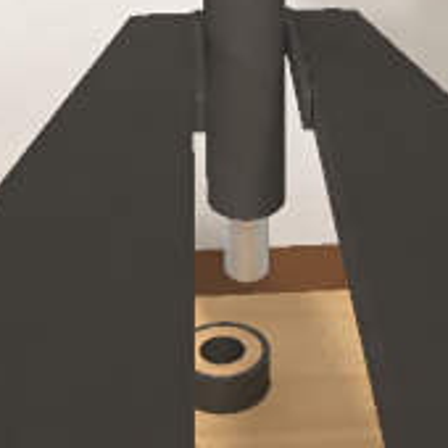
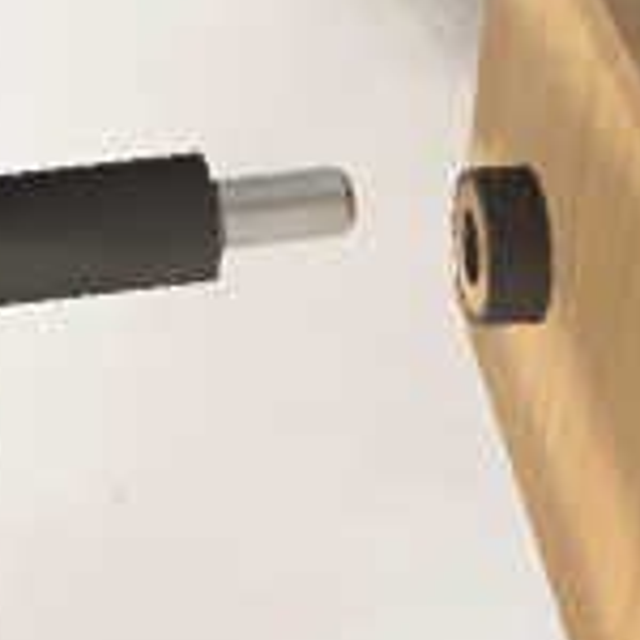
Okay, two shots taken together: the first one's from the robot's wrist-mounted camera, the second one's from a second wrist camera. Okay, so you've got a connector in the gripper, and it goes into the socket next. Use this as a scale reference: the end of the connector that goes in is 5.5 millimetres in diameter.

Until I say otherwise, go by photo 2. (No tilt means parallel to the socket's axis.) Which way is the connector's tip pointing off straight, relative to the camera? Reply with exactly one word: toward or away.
away
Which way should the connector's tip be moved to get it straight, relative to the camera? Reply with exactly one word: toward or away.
toward
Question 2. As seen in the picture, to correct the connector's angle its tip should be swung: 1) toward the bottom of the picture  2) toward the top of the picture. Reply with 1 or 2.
1
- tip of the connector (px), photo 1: [247, 273]
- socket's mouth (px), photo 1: [222, 350]
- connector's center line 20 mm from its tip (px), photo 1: [245, 132]
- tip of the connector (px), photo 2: [349, 199]
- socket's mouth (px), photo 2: [471, 247]
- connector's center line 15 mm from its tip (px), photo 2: [155, 222]
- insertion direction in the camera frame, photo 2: [1.00, -0.06, -0.01]
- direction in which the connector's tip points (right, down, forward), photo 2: [0.99, -0.11, 0.06]
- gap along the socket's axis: 9.0 mm
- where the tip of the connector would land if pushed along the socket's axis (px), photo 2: [468, 192]
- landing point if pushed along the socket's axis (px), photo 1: [248, 337]
